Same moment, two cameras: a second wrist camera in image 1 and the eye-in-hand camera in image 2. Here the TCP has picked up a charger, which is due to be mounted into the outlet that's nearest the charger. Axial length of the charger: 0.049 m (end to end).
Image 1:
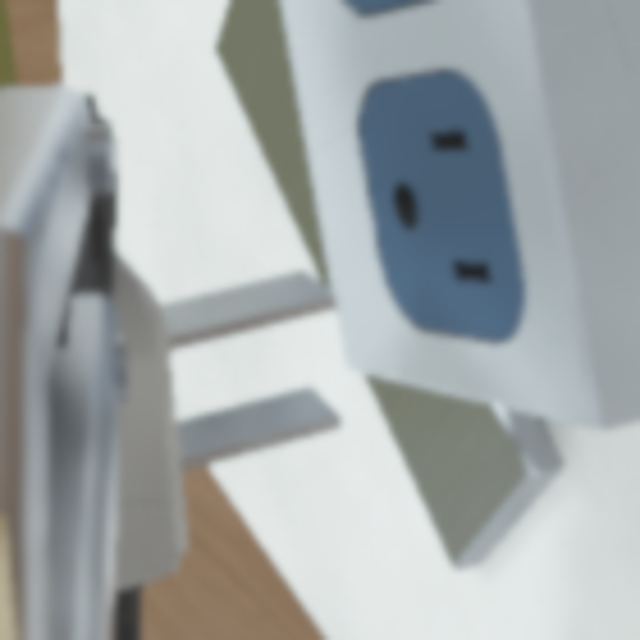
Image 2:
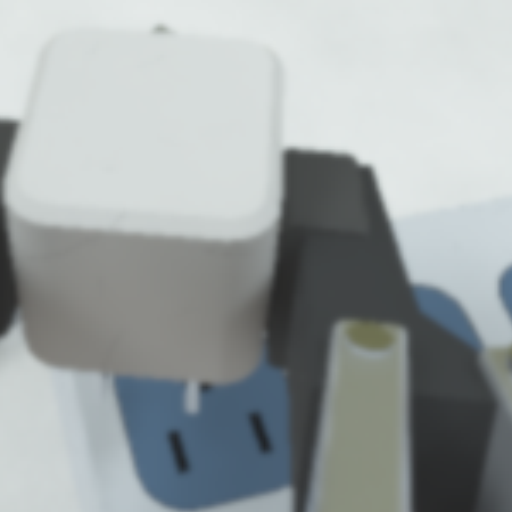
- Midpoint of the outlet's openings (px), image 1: (433, 206)
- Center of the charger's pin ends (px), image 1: (302, 325)
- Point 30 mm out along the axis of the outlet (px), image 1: (150, 264)
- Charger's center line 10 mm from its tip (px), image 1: (207, 349)
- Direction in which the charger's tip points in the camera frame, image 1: [0.95, -0.20, 0.24]
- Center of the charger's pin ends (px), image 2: (151, 356)
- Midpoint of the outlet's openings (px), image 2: (209, 411)
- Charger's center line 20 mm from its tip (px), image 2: (151, 271)
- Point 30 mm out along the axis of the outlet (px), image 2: (224, 294)
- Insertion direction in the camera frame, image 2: [-0.04, 0.73, 0.68]
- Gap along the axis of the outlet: 15.0 mm
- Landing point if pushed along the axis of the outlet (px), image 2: (148, 411)
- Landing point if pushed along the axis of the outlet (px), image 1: (438, 294)

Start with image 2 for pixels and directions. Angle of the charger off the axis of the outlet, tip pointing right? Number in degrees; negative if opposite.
2

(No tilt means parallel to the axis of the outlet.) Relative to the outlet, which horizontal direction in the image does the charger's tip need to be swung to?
Left

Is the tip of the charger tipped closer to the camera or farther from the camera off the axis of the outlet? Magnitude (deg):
0 degrees

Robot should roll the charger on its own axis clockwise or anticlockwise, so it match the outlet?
anticlockwise

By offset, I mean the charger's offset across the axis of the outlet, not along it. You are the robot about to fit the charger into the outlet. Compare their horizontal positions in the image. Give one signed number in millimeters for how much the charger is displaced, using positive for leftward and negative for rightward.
+9.2 mm

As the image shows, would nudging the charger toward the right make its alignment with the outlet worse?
No

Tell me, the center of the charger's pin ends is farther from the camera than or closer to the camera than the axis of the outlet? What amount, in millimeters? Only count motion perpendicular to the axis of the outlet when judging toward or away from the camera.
1.1 mm closer

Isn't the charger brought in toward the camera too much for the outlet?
Yes
